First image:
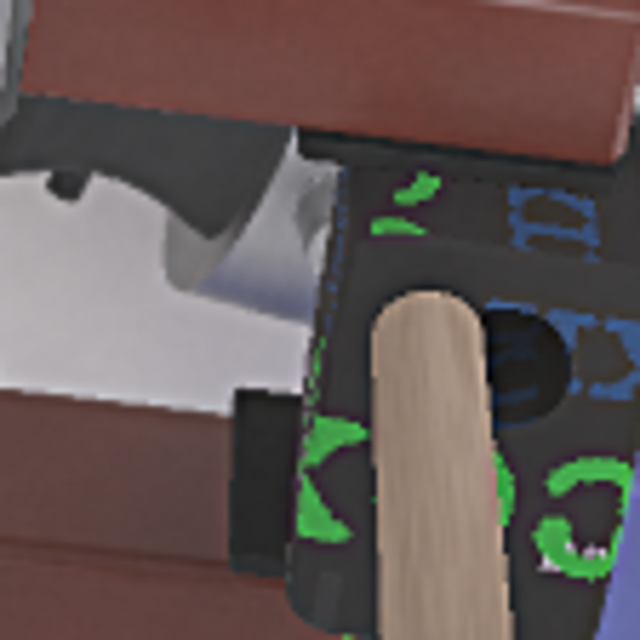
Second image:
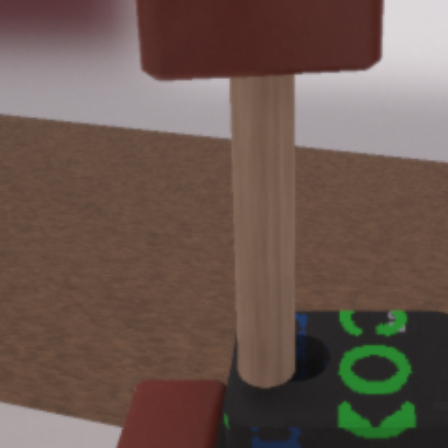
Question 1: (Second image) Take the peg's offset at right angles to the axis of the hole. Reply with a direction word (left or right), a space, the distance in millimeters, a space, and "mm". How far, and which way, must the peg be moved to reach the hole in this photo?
right 3.6 mm
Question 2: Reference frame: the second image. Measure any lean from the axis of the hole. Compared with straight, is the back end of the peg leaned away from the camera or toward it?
Away from the camera
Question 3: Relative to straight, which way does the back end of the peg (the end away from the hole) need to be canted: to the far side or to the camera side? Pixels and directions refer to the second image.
Camera side
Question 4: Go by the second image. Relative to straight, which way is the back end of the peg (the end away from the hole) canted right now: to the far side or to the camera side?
Far side
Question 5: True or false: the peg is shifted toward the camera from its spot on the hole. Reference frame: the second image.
True
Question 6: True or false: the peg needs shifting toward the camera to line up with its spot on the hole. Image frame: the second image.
False
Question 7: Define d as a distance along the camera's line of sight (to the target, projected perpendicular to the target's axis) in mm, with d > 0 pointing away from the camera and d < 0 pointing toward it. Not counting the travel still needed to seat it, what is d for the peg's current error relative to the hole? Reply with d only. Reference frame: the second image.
-5.0
